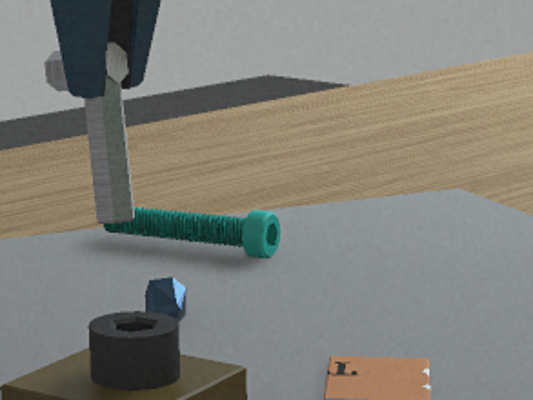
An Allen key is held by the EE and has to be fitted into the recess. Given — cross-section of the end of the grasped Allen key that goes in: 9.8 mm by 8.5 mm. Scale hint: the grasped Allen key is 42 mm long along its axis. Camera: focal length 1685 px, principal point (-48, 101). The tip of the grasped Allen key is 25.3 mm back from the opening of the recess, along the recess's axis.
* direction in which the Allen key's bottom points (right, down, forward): [0.10, 0.99, -0.03]
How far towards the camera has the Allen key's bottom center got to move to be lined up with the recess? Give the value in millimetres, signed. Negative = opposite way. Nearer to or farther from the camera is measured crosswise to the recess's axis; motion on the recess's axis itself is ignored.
-1.3
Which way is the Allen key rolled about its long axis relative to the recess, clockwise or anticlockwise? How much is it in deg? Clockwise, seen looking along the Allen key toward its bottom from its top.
anticlockwise, 2°
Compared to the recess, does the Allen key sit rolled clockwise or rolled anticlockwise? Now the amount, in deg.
anticlockwise, 2°
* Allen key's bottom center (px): (116, 222)
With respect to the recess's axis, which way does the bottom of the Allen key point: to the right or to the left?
right
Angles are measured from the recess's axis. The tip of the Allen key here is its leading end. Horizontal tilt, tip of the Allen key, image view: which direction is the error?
Right
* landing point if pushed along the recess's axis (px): (120, 326)
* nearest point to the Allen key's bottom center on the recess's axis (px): (129, 220)
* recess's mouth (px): (133, 324)
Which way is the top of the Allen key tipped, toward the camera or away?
away
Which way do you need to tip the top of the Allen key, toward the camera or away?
toward
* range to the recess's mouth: 40.5 cm
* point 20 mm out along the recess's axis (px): (130, 242)
